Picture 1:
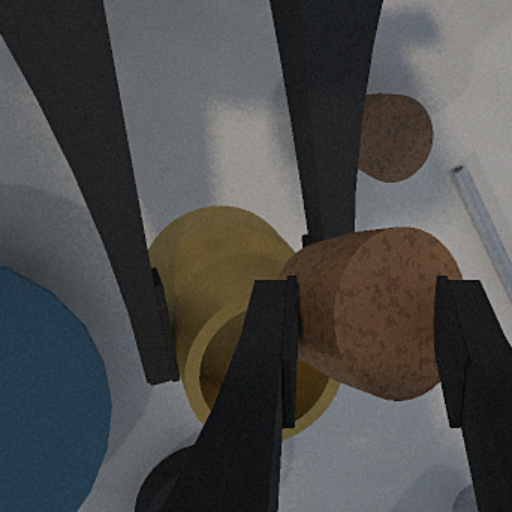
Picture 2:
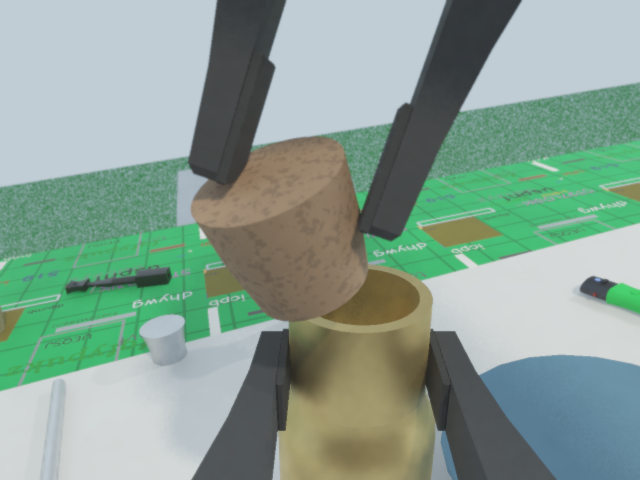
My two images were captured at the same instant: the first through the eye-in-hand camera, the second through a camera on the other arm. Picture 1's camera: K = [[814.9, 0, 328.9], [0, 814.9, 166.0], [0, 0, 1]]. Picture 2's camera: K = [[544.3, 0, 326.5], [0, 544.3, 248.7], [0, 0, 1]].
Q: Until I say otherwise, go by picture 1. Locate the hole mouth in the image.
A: [267, 369]
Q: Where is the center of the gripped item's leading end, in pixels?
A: [324, 302]
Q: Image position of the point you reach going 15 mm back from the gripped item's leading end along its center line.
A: [372, 308]
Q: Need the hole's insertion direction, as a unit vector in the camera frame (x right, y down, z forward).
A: [-0.31, -0.19, 0.93]
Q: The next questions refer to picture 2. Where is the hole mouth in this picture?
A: [359, 294]
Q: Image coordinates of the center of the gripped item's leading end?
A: [312, 279]
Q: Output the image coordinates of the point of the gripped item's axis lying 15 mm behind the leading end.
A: [284, 217]
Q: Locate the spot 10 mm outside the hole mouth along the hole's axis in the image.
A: [361, 254]
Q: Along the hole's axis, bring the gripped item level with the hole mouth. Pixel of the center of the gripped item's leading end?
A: [312, 332]
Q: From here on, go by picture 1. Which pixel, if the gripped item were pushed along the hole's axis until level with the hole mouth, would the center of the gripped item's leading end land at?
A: [306, 282]
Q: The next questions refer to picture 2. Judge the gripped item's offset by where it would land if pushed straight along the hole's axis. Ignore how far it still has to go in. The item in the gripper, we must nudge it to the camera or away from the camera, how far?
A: Away from the camera, 16.7 mm.
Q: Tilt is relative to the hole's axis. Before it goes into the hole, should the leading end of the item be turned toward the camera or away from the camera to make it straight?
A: toward
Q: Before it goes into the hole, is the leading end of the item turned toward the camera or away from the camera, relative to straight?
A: away
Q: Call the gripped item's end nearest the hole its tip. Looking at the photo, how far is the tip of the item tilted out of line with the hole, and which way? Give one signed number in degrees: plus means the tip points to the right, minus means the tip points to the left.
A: 18°
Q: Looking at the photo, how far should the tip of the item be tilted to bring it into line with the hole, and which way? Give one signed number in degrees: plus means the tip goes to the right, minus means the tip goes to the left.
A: -18°
